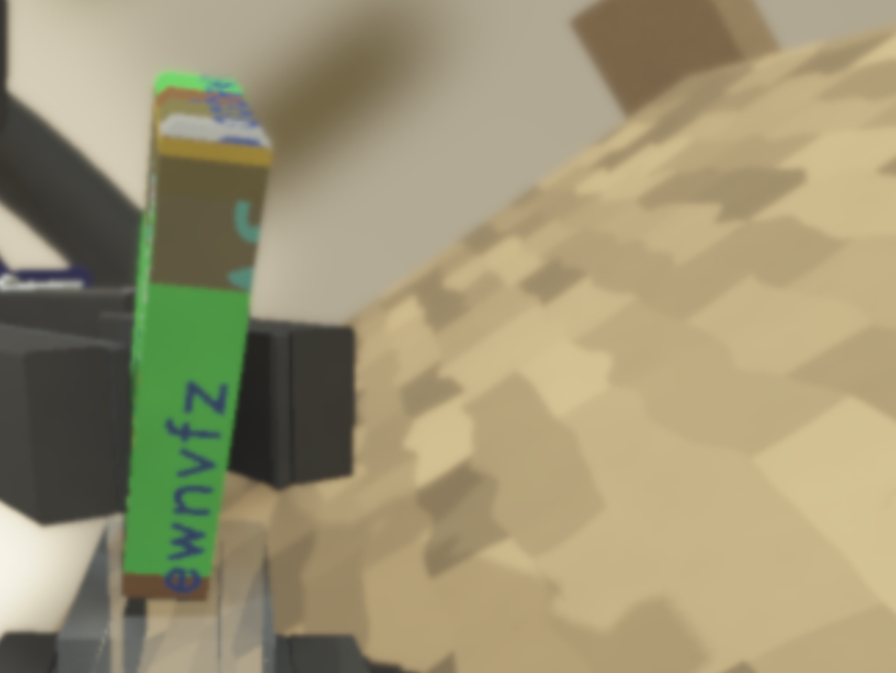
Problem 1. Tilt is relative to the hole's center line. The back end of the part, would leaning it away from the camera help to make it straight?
Yes
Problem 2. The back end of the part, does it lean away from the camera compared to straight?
No
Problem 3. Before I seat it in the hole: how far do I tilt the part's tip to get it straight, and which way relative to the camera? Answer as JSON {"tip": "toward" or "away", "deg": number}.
{"tip": "toward", "deg": 15.4}
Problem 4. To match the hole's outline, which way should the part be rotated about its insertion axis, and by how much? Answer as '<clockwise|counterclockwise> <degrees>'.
clockwise 6.4
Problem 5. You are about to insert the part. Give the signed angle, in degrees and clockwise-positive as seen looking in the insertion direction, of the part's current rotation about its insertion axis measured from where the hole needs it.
-6.4°
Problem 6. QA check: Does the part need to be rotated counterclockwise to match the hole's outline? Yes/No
No
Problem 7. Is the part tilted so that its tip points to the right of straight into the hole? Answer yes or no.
no
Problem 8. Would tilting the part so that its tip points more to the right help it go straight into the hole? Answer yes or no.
yes
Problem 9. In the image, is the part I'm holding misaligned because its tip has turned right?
No
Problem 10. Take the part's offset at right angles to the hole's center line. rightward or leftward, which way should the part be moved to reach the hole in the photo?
rightward
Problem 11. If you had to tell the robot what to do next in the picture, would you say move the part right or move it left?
I'd say move it right.
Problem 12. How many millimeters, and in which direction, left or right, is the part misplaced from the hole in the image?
2 mm, left
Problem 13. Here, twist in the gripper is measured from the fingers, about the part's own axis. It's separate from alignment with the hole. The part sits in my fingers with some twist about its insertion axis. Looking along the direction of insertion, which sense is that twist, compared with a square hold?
Clockwise
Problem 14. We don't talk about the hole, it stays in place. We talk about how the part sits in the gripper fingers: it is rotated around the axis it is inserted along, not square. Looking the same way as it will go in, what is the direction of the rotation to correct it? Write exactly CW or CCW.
CCW
